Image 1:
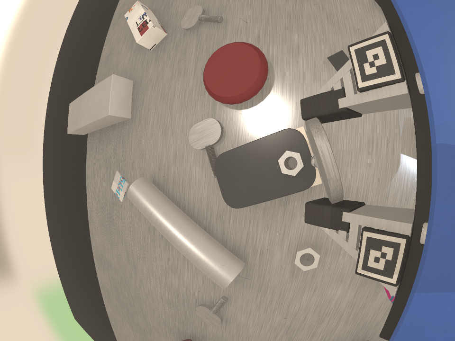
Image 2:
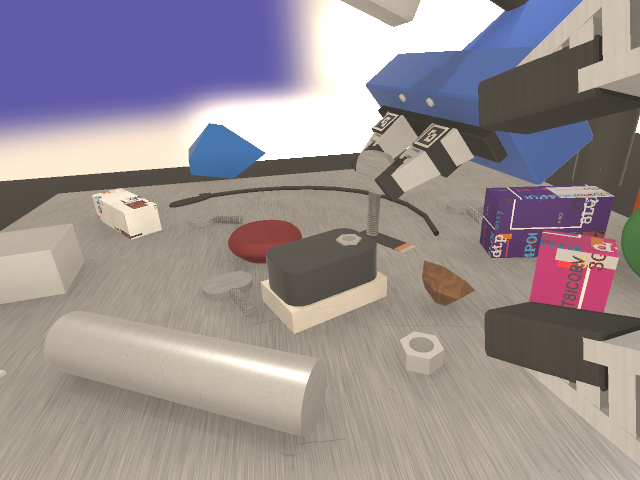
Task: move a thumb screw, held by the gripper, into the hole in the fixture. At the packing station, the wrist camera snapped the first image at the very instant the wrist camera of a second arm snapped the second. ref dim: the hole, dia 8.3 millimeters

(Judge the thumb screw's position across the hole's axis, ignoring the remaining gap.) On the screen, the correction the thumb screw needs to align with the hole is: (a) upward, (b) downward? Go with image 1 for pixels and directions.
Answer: (b) downward
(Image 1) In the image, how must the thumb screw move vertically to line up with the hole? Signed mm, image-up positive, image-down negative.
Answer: -2 mm
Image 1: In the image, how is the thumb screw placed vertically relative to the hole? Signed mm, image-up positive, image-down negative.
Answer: +2 mm
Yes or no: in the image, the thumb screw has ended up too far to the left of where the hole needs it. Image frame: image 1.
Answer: No
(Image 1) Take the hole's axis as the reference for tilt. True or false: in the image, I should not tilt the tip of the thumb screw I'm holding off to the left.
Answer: True
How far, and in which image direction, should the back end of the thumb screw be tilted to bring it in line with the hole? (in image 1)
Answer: 4° to the left
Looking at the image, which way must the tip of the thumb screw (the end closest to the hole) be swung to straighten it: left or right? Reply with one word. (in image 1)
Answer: right
